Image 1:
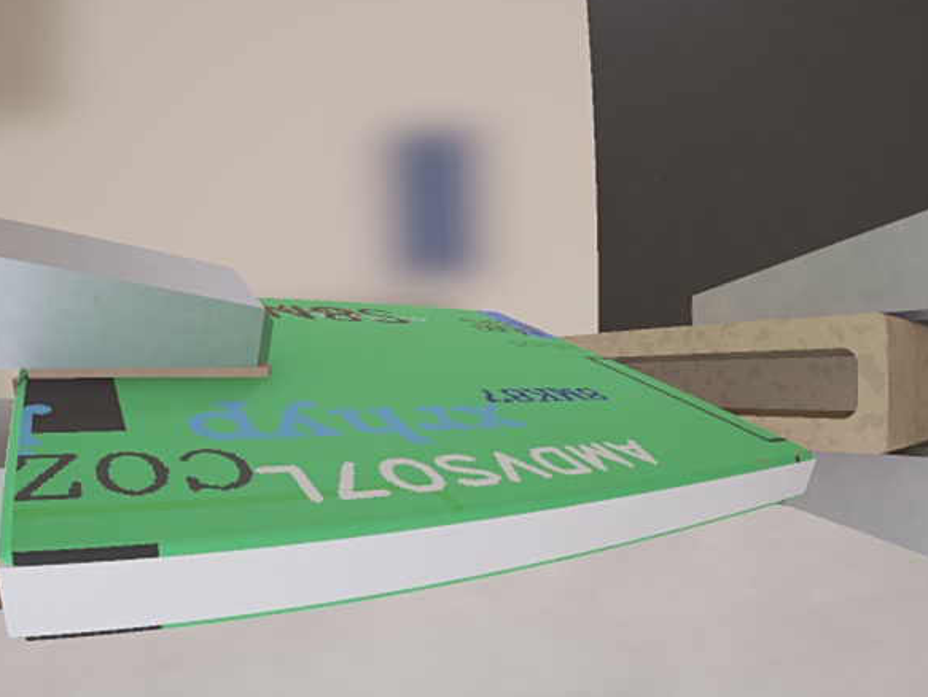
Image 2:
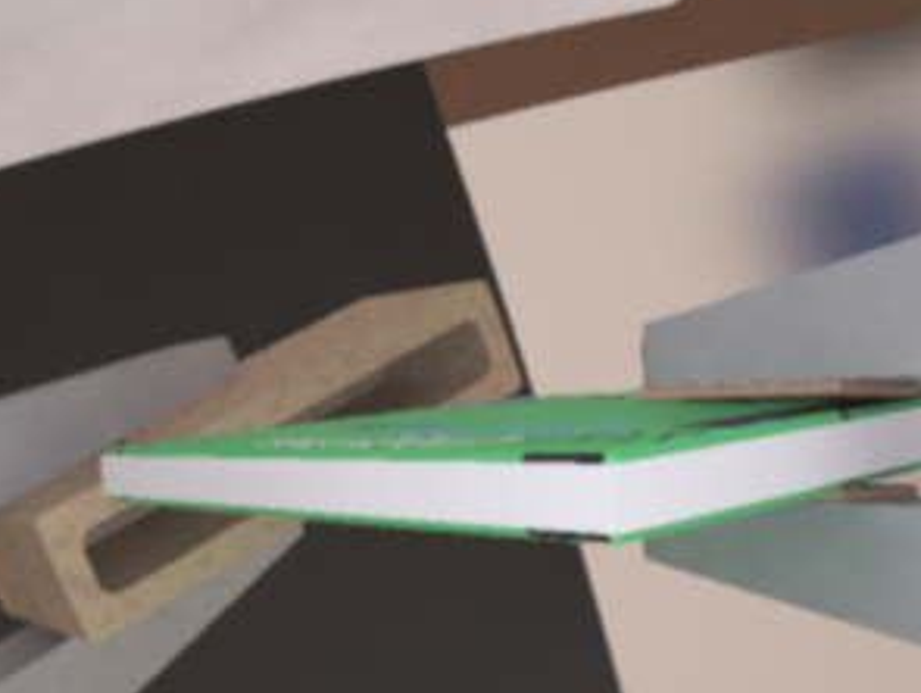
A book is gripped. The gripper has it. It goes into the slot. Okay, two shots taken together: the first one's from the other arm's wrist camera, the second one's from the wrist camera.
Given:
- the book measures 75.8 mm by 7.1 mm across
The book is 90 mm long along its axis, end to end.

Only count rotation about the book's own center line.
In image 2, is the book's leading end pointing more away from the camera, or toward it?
away
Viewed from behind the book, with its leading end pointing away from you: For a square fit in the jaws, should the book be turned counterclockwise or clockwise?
clockwise
